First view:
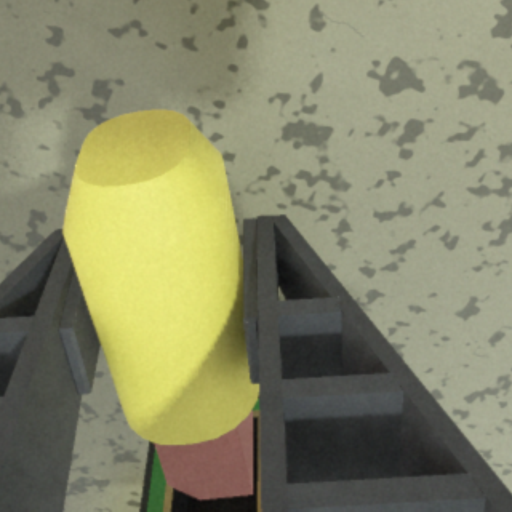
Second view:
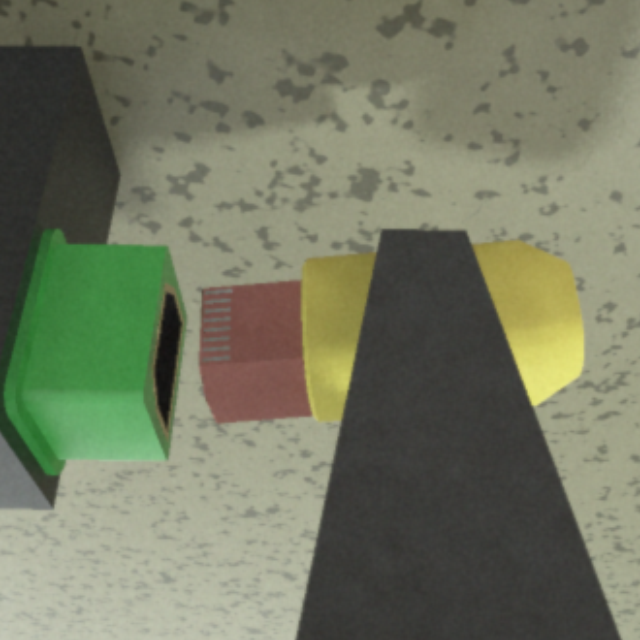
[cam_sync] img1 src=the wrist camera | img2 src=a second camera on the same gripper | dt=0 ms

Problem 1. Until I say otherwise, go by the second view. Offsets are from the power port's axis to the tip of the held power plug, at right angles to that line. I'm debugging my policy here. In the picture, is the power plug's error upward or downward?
Upward
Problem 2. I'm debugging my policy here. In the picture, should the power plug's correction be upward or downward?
Downward
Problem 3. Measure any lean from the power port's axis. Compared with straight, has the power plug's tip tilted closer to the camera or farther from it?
Farther from the camera.
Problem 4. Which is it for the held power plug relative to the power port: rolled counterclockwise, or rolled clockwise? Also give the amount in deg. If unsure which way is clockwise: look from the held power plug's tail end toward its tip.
Counterclockwise, 1°
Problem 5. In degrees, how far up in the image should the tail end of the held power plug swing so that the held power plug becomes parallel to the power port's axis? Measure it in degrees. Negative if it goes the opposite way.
-5
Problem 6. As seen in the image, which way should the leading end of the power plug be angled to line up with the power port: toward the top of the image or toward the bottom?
top
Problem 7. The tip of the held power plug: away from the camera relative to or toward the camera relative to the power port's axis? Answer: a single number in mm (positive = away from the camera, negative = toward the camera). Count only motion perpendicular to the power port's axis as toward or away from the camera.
0.4
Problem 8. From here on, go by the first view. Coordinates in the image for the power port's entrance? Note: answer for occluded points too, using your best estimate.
(216, 472)
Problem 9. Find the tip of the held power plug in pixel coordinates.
(212, 442)
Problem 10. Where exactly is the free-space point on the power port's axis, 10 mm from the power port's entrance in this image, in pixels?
(208, 428)
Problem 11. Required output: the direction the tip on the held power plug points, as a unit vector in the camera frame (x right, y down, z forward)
[0.14, 0.86, 0.49]
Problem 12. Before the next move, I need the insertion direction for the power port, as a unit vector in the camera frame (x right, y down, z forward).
[0.07, 0.84, 0.54]
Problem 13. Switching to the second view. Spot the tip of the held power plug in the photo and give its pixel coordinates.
(209, 348)
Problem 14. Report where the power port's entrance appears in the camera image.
(167, 353)
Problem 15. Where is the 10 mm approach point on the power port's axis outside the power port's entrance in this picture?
(242, 354)
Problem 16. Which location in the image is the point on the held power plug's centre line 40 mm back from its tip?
(508, 323)
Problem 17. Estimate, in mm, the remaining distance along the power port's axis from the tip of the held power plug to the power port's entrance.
5.5 mm
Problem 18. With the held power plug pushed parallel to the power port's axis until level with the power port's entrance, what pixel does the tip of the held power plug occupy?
(168, 347)
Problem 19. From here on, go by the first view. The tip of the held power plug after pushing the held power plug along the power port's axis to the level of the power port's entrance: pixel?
(216, 466)
